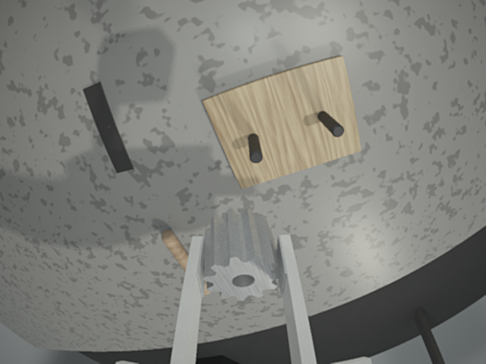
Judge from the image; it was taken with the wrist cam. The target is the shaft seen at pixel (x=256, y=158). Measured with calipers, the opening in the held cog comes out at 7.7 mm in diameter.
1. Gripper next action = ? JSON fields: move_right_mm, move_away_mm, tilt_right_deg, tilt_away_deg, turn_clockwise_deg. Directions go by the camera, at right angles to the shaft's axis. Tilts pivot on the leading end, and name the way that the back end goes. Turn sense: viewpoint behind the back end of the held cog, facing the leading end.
{"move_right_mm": 10.1, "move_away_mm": -12.3, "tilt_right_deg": -4, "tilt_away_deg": -2, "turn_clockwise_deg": 0}

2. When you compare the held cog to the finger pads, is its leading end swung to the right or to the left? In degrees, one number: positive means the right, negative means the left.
-4

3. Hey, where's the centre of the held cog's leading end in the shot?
x=238, y=233

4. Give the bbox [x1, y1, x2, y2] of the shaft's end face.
[250, 153, 261, 162]

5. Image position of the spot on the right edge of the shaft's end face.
x=261, y=157

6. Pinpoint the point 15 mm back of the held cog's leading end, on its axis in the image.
x=241, y=262

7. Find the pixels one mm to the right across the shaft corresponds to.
2.0

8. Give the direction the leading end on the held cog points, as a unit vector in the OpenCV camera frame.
[-0.09, -0.54, 0.84]

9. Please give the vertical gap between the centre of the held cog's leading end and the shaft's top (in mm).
41.2

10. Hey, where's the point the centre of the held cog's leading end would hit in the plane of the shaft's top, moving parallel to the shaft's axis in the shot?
x=238, y=180
